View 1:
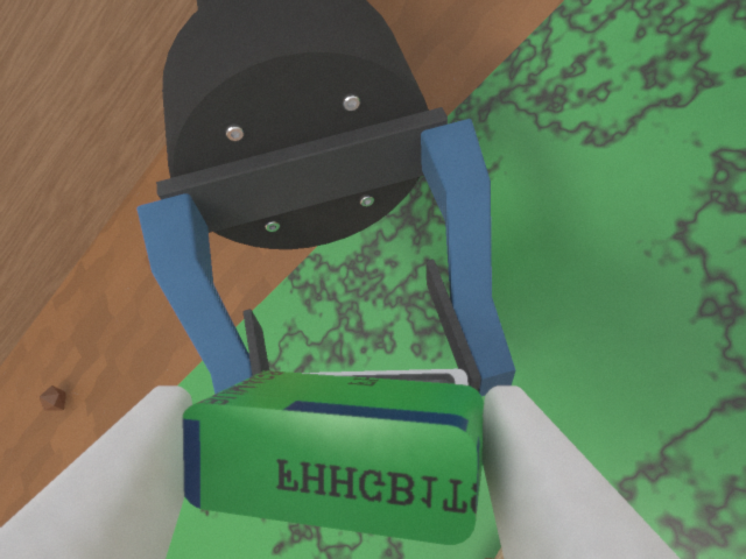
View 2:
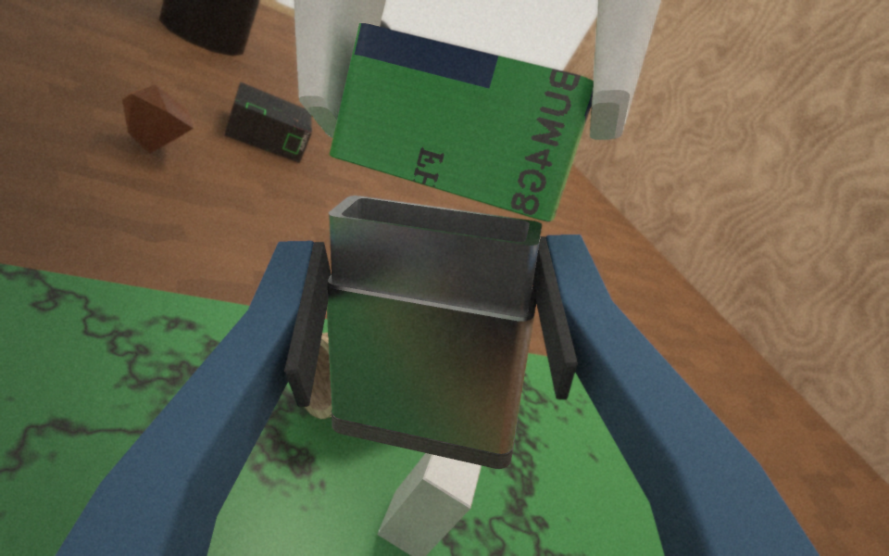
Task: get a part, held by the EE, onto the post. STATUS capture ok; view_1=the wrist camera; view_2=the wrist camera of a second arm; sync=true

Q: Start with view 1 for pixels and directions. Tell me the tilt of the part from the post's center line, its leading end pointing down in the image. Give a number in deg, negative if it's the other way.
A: -18
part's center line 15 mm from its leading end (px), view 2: [461, 118]
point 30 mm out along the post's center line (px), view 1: [344, 393]
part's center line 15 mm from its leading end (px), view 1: [339, 445]
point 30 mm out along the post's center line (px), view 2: [444, 69]
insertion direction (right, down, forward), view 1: [0.11, 0.26, 0.96]
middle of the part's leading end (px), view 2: [441, 188]
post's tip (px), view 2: [436, 218]
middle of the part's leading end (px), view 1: [361, 420]
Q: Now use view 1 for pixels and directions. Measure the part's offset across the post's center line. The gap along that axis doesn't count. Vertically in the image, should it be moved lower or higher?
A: Higher
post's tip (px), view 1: [364, 403]
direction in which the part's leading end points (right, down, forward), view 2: [-0.27, 0.94, 0.21]
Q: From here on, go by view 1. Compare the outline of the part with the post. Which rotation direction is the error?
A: Clockwise
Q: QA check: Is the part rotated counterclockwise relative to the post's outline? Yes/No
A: No
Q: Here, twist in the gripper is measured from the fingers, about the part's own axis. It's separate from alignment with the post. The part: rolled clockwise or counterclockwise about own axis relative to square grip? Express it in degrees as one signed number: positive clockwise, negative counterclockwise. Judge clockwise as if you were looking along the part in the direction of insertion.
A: 1
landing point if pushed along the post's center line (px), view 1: [364, 421]
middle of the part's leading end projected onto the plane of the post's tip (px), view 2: [440, 212]
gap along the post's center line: 6 mm
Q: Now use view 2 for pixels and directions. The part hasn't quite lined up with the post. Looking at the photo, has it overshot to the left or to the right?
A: It has overshot to the right.
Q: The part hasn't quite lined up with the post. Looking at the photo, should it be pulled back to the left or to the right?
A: It should be pulled back to the left.
